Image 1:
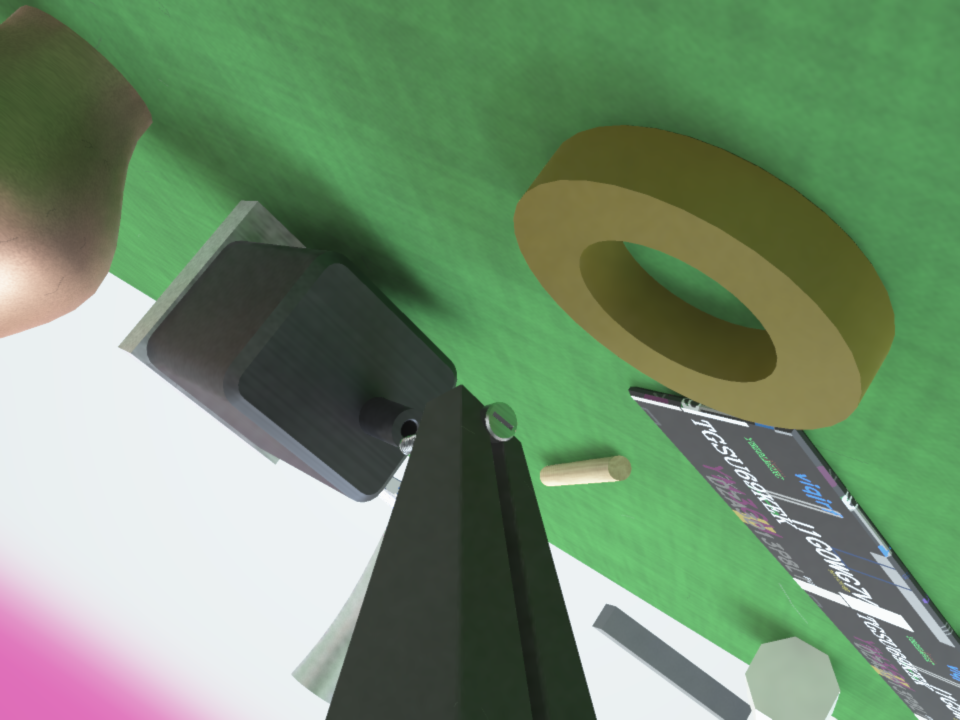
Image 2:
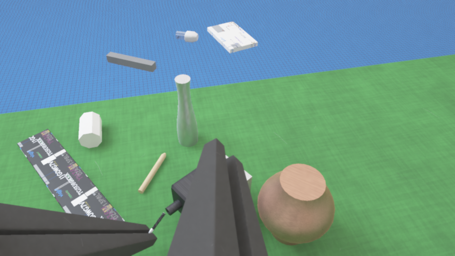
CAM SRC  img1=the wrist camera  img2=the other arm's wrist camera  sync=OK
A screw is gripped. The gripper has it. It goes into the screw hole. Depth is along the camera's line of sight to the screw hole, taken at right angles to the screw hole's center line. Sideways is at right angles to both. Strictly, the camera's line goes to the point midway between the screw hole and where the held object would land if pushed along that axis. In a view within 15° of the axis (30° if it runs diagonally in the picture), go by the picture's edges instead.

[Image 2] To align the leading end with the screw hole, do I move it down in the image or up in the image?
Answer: Down
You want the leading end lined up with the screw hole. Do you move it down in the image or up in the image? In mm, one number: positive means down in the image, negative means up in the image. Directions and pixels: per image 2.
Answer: 1
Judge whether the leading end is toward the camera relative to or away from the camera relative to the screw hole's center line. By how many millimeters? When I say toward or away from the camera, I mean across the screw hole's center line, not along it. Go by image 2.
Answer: 3 mm toward
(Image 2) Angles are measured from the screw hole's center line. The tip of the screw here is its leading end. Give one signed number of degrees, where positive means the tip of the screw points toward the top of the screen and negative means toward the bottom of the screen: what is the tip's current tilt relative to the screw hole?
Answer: 18
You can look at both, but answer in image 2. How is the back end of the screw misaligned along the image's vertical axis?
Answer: Tilted down
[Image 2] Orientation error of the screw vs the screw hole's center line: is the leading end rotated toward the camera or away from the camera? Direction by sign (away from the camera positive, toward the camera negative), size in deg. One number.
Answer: -9
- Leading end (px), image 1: (406, 446)
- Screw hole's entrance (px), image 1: (409, 429)
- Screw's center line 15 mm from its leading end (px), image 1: (458, 432)
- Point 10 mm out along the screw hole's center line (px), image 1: (442, 442)
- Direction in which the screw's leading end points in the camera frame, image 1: [-0.58, 0.21, 0.79]
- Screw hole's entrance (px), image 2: (167, 211)
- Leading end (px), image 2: (164, 213)
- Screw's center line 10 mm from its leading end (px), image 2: (156, 224)
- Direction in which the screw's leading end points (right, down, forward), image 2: [0.55, -0.75, 0.36]
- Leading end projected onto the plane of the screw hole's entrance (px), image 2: (168, 210)
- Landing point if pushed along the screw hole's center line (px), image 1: (396, 441)
